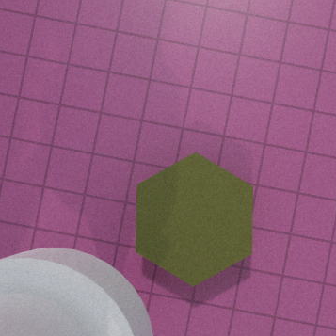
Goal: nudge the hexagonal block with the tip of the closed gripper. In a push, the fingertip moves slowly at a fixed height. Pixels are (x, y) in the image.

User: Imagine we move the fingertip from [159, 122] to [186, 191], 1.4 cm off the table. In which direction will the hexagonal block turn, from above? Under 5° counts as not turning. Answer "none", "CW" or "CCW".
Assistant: none
